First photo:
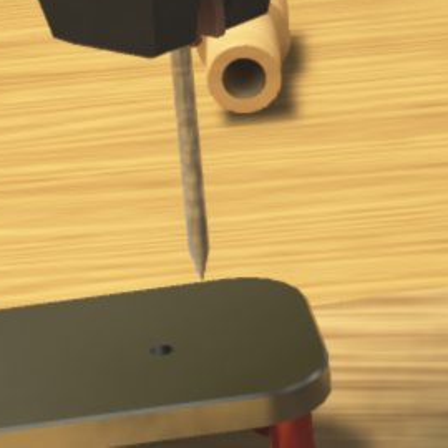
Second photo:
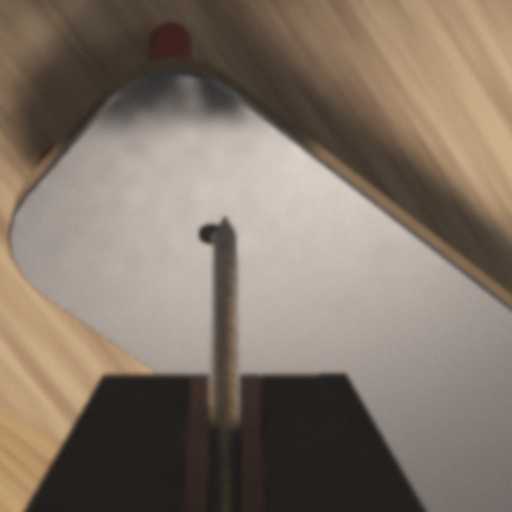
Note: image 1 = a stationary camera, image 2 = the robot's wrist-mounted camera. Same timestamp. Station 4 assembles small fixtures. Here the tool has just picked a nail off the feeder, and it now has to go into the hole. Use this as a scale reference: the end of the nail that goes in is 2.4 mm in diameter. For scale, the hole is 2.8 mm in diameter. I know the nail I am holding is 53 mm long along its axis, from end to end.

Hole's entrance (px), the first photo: [161, 350]
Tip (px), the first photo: [201, 279]
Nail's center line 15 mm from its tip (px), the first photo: [190, 152]
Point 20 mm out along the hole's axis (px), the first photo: [141, 191]
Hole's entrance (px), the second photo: [210, 233]
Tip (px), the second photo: [225, 217]
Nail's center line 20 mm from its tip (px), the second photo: [224, 349]
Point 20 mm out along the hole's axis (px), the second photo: [218, 349]
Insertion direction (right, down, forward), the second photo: [-0.06, -0.31, 0.95]
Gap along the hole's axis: 12 mm
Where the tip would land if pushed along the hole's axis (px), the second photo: [219, 160]
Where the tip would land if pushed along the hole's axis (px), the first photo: [212, 372]
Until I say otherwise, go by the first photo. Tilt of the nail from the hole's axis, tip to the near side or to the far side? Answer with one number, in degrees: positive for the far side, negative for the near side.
-3
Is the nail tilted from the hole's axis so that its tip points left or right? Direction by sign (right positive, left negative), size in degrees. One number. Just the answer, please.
-1
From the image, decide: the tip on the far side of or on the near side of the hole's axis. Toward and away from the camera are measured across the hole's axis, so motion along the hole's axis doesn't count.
Near side
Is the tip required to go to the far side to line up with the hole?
Yes
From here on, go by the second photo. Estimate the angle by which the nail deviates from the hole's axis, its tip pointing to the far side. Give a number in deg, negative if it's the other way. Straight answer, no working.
-1
